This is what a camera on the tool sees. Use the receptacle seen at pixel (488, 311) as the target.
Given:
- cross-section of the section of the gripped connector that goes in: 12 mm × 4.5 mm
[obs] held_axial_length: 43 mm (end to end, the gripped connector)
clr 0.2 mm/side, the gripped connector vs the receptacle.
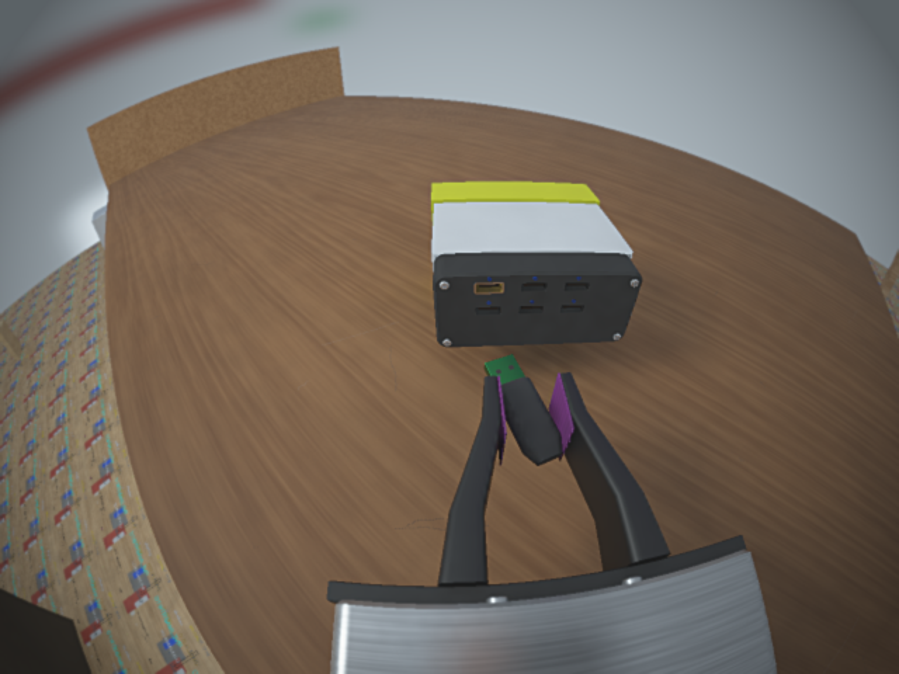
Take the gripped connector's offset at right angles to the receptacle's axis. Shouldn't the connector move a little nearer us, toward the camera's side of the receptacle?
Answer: No
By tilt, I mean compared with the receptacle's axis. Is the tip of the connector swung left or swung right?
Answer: It's swung left.
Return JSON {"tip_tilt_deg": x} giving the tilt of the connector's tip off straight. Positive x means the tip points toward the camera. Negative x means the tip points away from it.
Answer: {"tip_tilt_deg": 12}
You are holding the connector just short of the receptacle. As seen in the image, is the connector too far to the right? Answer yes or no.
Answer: Yes
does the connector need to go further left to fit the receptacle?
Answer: yes
